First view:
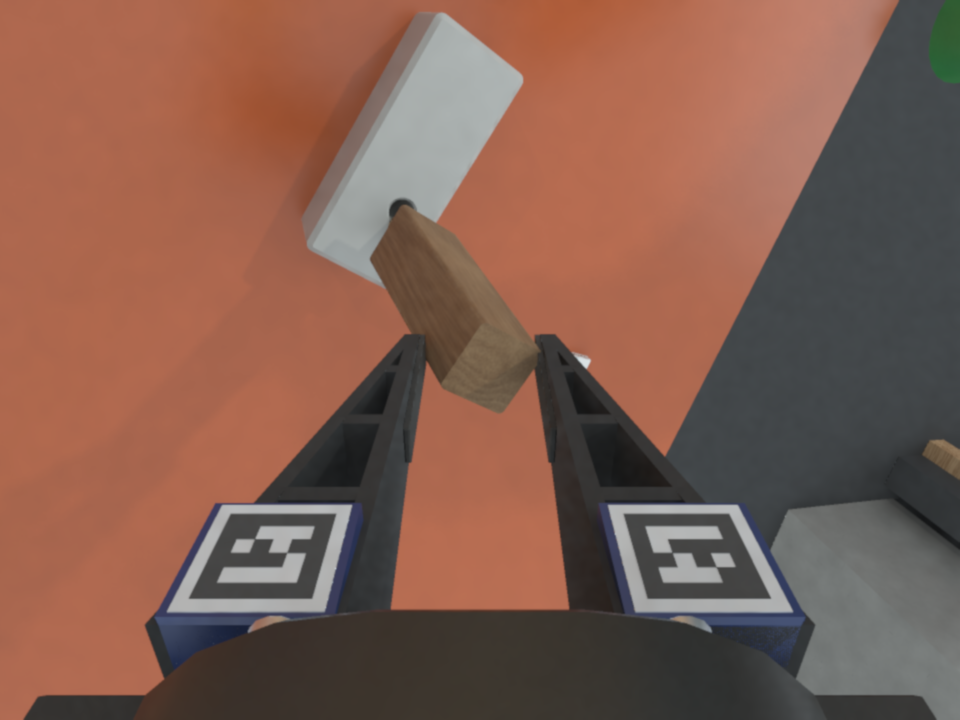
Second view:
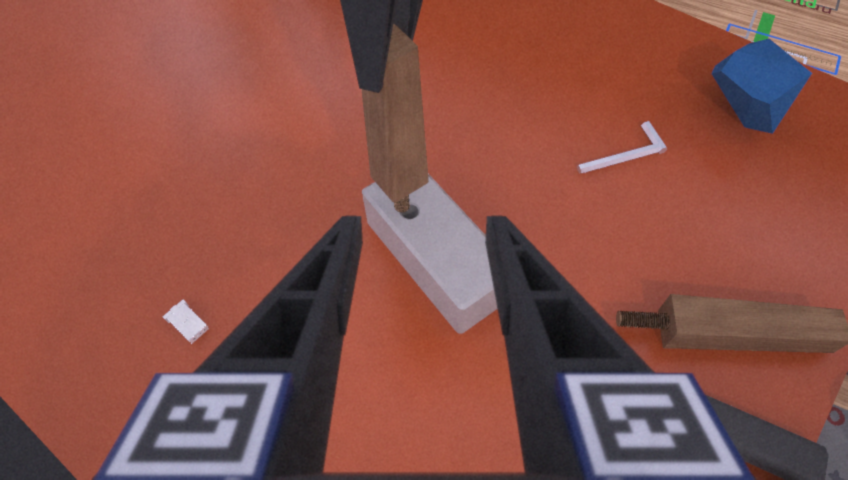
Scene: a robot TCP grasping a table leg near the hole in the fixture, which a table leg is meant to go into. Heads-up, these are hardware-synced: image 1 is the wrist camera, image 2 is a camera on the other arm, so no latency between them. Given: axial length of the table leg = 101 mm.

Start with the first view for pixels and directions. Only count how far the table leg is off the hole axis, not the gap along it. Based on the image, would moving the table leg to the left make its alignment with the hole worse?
Yes

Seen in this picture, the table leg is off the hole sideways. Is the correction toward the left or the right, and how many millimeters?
Toward the right, 1 mm

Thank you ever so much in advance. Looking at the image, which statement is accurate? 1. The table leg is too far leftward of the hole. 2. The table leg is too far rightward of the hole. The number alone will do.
1

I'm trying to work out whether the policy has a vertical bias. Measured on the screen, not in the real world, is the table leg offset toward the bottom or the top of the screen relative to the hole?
Bottom

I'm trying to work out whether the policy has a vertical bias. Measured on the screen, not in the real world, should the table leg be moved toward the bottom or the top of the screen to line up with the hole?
Top
